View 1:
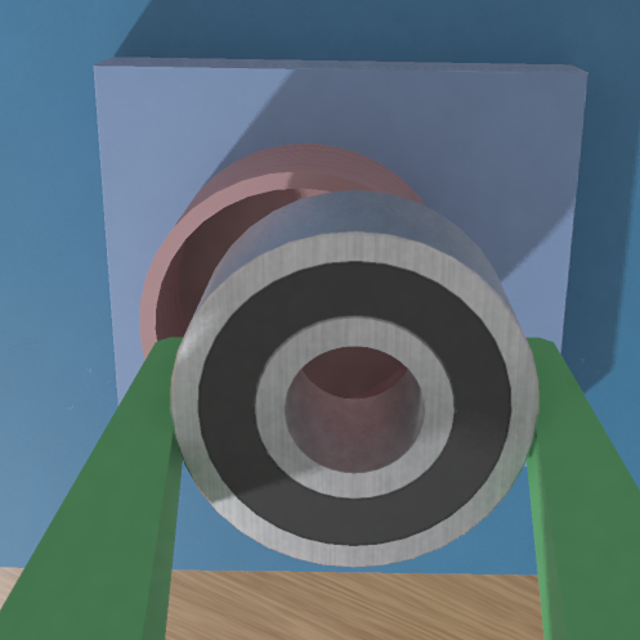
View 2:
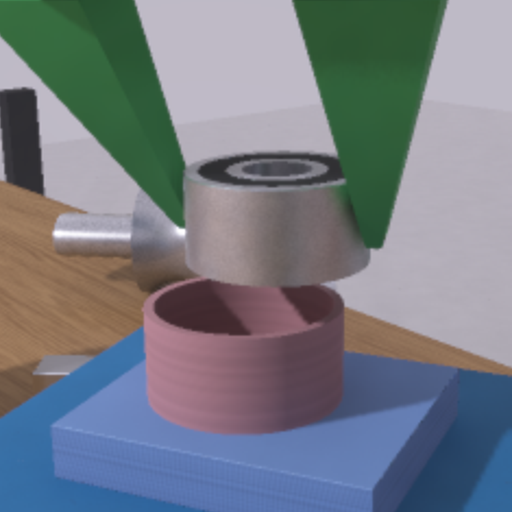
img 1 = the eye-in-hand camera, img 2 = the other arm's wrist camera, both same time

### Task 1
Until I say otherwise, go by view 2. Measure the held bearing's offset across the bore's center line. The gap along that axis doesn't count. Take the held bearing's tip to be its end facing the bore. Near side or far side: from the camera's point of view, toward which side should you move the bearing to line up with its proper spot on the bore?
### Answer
Far side

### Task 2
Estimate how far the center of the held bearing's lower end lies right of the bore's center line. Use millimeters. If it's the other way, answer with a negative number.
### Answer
8.6

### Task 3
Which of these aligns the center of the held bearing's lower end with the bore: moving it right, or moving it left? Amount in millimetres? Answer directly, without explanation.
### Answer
8.6 mm left
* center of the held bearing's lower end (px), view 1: (354, 344)
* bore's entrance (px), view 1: (301, 331)
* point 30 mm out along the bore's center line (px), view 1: (289, 414)
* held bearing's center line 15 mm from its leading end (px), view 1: (354, 387)
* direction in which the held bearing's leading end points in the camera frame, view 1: [0.00, -0.34, 0.94]
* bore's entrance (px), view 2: (243, 303)
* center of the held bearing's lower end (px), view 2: (277, 258)
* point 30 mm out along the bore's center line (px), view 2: (241, 185)
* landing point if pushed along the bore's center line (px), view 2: (277, 304)
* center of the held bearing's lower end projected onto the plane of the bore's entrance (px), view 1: (354, 316)
